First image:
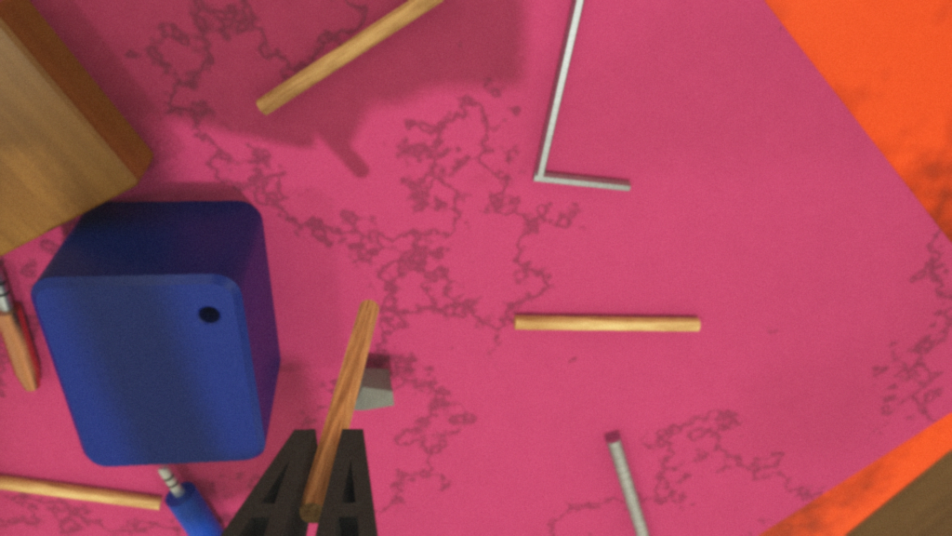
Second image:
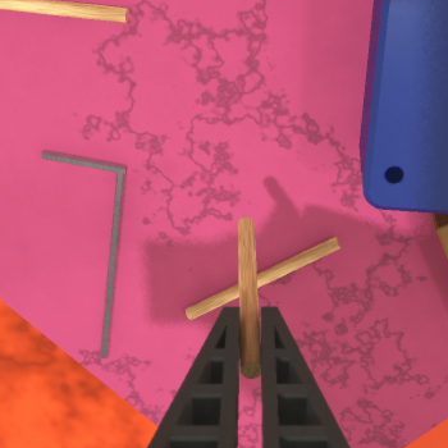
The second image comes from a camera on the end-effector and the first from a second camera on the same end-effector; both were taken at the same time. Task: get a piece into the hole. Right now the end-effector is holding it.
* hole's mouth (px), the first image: (209, 316)
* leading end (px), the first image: (369, 308)
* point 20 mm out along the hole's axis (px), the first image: (191, 370)
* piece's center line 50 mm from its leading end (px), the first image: (325, 467)
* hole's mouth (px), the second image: (394, 175)
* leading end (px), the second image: (246, 224)
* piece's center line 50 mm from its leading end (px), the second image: (250, 340)
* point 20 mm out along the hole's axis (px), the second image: (399, 204)
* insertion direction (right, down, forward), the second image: [0.09, -0.43, 0.90]
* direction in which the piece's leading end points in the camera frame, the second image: [-0.03, -0.51, 0.86]
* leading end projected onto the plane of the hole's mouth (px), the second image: (251, 203)
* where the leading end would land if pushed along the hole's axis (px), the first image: (370, 273)
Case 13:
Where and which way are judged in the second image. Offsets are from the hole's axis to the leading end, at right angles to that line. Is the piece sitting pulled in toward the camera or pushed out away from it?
Pushed out away from the camera, 10 mm.
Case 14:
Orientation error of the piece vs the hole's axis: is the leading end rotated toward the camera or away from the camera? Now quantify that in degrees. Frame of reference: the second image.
toward, 5°
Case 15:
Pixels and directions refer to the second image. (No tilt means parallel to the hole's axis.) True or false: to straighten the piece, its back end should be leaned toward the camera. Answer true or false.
true
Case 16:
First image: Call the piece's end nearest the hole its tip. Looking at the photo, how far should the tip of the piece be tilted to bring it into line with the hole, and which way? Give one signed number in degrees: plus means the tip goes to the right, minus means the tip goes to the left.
-8°
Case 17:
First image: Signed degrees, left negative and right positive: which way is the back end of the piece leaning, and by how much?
-8°
